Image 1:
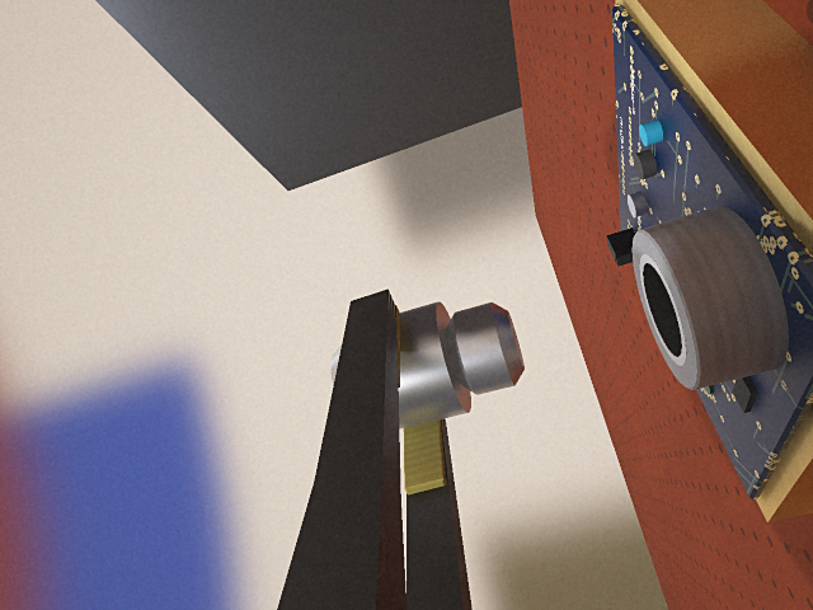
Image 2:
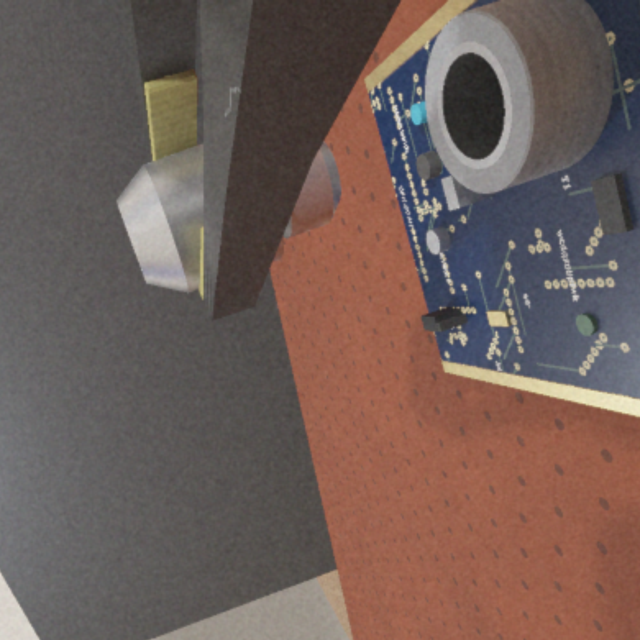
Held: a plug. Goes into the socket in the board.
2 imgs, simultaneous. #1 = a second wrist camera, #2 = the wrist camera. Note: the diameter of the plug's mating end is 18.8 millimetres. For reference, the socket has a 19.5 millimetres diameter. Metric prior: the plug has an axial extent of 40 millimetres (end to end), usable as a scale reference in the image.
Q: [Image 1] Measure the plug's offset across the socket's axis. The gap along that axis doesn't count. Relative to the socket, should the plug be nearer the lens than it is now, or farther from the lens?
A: Nearer
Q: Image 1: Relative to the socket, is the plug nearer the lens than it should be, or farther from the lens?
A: Farther
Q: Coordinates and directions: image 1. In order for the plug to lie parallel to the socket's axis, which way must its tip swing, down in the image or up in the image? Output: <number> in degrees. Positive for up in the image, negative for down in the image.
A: 1
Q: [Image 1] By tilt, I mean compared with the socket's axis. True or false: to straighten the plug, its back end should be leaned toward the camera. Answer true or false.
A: true
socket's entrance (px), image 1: [661, 309]
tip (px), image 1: [516, 340]
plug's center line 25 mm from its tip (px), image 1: [407, 368]
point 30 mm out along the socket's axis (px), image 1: [514, 351]
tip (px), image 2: [326, 172]
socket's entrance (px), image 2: [471, 108]
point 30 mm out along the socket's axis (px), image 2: [325, 156]
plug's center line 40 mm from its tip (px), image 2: [132, 242]
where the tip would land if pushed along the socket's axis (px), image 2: [463, 127]
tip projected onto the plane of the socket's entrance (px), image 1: [653, 300]
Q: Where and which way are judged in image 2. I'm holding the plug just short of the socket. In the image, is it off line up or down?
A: down
